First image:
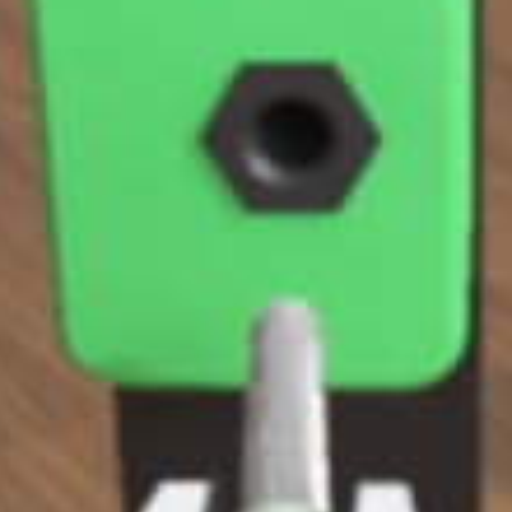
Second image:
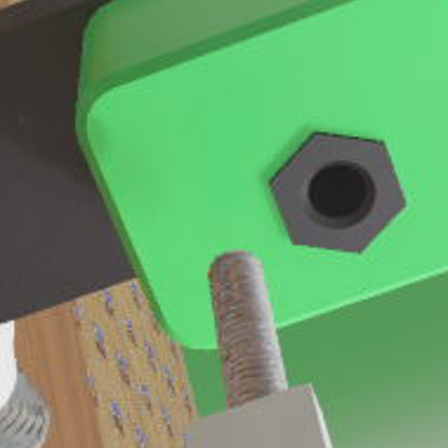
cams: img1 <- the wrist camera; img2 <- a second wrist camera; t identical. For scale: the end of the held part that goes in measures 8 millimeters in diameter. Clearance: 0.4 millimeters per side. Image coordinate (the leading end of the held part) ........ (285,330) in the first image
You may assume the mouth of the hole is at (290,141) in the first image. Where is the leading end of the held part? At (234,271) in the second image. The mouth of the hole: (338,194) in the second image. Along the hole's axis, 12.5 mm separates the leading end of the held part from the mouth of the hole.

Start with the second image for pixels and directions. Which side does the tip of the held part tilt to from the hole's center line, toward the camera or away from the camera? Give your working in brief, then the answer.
Tip at (234,271)
20 mm back along its center line: (249,354)
If it were straight, that would be at (244,342)
The difference has a component of 12.7 px away from the camera
At about 6.88 px/mm, that's 12.7 / 6.88 = 1.8 mm
Its rear end leans asin(1.8 / 20) = 5° that way, so its tip points toward the camera
Answer: Toward

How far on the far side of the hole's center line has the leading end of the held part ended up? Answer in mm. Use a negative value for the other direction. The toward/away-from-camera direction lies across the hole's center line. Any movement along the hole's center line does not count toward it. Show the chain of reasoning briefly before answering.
The second image: tip at (234,271), hole at (338,194)
The first image: tip at (285,330), hole at (290,141)
Let g be the gap along the axis, d the offset away from the second image's camera, and s the offset to the right in the second image
s ≈ -16.8 mm
In the second image it looks 6.2 mm out along the axis: 0.42 g + 0.9 d + 0.08 s = 6.2
In the first image it looks 4.4 mm across the axis (right is positive): 0.99 d - 0.11 s = 4.4
Solving: g = 12.4 mm, d = 2.6 mm
Answer: 2.6

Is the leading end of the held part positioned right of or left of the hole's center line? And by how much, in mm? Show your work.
Tip at (234,271), hole at (338,194)
Gap along the axis ≈ 12.5 mm
Pushed straight in, it lands at (229,233)
Its miss has a component of 114.3 px left
Scale that way ≈ 6.8 px/mm
Offset = 114.3 / 6.8 = 16.8 mm
Answer: Left, 16.8 mm

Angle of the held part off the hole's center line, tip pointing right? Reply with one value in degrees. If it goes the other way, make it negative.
-1
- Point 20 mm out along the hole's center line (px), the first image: (271,216)
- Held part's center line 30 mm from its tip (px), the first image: (284,476)
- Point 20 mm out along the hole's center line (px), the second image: (356,255)
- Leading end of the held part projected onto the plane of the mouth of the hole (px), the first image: (296,279)
